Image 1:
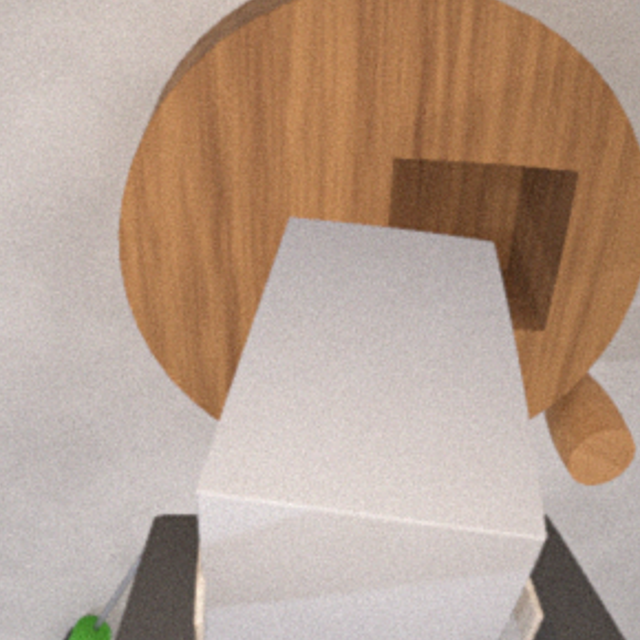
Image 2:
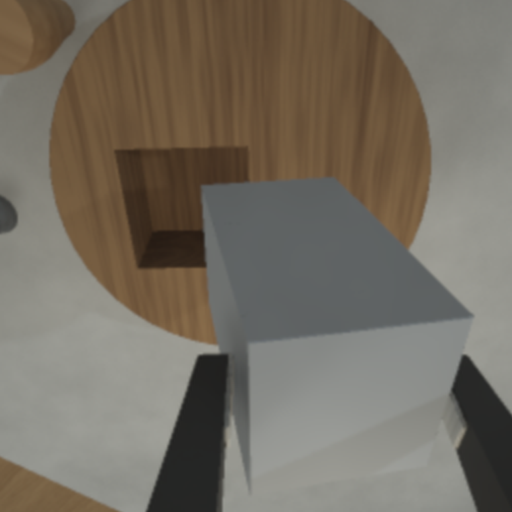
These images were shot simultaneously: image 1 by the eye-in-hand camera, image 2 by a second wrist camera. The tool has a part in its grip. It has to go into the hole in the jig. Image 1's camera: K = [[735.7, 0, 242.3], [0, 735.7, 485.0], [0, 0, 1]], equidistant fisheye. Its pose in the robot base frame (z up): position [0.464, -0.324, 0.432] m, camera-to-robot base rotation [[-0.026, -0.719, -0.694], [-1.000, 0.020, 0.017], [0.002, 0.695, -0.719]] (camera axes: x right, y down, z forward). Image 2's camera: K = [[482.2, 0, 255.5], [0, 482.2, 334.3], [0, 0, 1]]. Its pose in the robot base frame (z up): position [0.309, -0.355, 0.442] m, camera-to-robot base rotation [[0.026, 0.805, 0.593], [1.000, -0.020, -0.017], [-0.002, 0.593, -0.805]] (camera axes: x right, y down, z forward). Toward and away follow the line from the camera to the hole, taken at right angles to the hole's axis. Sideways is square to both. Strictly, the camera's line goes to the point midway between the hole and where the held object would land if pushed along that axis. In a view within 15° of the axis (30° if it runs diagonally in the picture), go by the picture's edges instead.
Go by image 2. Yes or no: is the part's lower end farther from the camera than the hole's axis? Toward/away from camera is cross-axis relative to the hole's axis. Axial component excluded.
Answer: no

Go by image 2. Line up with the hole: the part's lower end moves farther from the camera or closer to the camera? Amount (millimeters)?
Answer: farther, 6.9 mm

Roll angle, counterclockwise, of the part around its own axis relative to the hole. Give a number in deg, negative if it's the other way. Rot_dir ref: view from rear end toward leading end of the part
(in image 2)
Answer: -1.5
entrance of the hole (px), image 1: (477, 250)
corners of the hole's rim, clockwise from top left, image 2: (113, 149), (248, 146), (252, 266), (137, 268)
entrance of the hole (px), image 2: (188, 212)
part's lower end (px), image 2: (267, 243)
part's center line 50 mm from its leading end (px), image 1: (369, 465)

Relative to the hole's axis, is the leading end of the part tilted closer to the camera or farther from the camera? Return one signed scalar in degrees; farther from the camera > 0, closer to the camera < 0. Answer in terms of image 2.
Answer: +2.2

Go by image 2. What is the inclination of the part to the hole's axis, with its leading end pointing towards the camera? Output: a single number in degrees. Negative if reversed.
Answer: -2.2
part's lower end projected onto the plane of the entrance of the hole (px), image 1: (362, 251)
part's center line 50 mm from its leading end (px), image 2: (308, 326)
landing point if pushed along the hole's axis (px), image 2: (266, 207)
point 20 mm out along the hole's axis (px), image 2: (182, 233)
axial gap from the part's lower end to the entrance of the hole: 32.0 mm
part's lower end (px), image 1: (381, 314)
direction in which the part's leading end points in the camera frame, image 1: [0.19, -0.69, 0.70]

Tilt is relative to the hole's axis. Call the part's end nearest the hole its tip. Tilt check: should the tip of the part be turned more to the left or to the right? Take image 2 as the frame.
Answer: right

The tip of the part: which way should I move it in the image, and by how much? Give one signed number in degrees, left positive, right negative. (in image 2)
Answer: -10.7°
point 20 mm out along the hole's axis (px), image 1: (499, 286)
